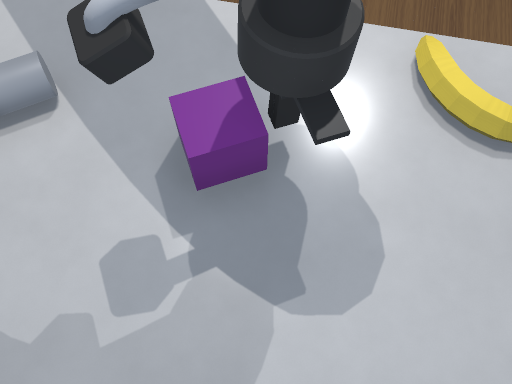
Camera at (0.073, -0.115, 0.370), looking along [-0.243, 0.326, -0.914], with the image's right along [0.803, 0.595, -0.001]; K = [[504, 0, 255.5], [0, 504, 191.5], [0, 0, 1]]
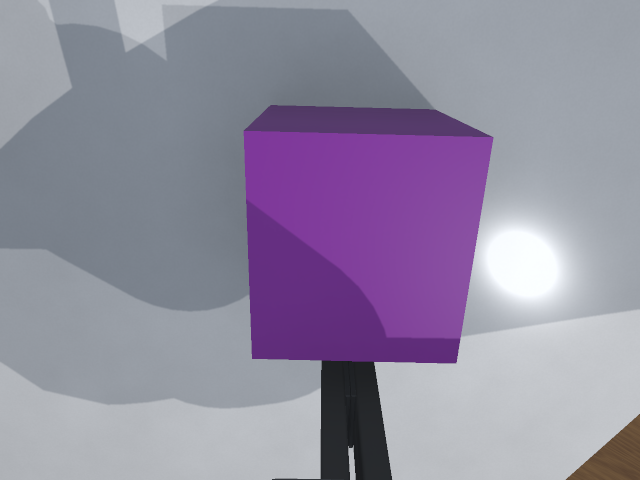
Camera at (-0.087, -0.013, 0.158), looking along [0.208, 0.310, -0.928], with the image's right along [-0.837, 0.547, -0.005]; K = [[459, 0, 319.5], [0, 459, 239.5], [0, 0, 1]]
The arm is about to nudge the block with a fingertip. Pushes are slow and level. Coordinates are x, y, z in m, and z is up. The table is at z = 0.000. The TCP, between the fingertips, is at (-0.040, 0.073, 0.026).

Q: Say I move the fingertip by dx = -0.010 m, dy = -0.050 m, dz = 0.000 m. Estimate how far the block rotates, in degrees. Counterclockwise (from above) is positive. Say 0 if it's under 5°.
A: -29

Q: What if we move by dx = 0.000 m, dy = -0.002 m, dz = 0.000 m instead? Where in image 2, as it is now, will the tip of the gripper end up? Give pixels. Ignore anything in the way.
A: (341, 356)

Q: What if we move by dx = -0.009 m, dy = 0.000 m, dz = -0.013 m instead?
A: (365, 328)

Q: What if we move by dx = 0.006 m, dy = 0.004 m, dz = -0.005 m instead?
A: (336, 368)

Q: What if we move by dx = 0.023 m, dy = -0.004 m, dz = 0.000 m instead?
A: (284, 383)
